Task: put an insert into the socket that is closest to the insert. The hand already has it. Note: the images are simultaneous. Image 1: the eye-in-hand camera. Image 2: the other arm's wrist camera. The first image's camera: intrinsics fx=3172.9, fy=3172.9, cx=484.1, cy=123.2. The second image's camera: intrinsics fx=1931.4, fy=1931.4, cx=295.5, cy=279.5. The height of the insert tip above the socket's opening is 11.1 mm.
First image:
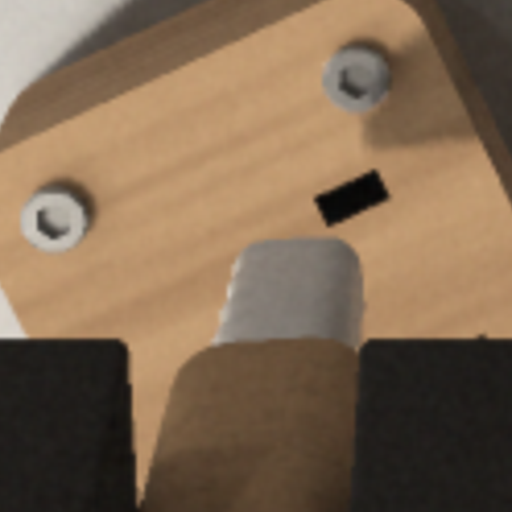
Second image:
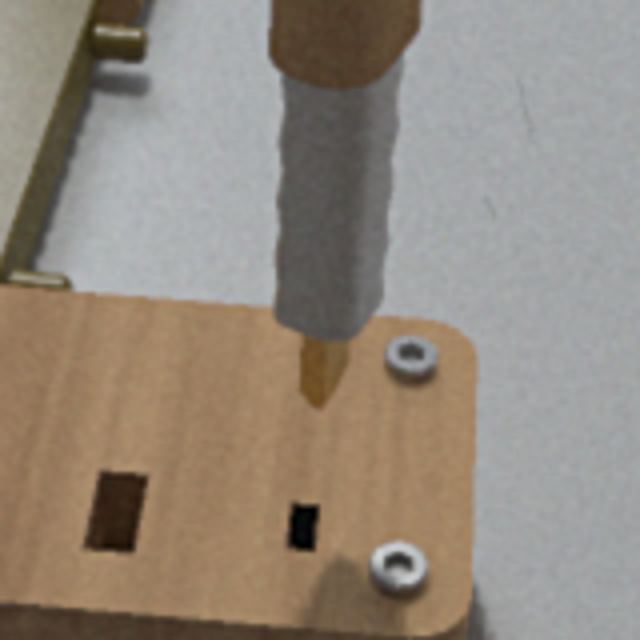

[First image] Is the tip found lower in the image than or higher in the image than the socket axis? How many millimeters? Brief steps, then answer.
Tip at (307, 247), socket at (352, 198)
Gap along the axis ≈ 11.1 mm
Pushed straight in, it lands at (310, 203)
Its miss has a component of 4.7 px toward the bottom of the picture
Scale that way ≈ 14.63 px/mm
Offset = 4.7 / 14.63 = 0.3 mm
Final answer: 0.3 mm lower
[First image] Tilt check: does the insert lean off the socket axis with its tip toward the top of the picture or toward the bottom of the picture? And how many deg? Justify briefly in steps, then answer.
Tip at (307, 247)
30 mm back along its center line: (277, 400)
If it were straight, that would be at (297, 394)
The difference has a component of 5.8 px toward the bottom of the picture
At about 17.81 px/mm, that's 5.8 / 17.81 = 0.3 mm
Its rear end leans asin(0.3 / 30) = 1° that way, so its tip points toward the top of the picture
Final answer: 1° up
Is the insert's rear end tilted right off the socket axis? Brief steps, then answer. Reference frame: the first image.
Tip at (307, 247)
30 mm back along its center line: (277, 400)
If it were straight, that would be at (297, 394)
The difference has a component of 20.3 px left
At about 18.68 px/mm, that's 20.3 / 18.68 = 1.1 mm
Its rear end leans asin(1.1 / 30) = 2° that way, so its tip points right
Final answer: No
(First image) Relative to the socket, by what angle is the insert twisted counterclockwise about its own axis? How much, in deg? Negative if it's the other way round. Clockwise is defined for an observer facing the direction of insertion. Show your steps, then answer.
Across its tip, its midline runs from (292, 248) to (322, 246)
Matched to the socket, that would run from (293, 253) to (321, 241)
So it's rolled about 21° clockwise
Final answer: -21
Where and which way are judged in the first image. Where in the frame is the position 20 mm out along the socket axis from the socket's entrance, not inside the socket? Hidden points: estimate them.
(350, 280)
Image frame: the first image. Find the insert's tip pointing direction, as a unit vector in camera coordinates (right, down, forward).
[0.00, -0.24, 0.97]
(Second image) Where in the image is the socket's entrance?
(303, 527)
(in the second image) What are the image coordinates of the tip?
(322, 400)
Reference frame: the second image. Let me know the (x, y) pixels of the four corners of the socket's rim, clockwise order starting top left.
(290, 502), (320, 504), (315, 552), (284, 550)
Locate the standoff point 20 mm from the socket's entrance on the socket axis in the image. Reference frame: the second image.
(311, 338)
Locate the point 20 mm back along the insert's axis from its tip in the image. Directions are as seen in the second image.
(336, 182)
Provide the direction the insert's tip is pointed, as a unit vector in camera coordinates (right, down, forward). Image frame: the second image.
[-0.04, 0.76, 0.65]
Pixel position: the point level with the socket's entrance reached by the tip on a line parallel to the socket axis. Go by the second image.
(317, 501)
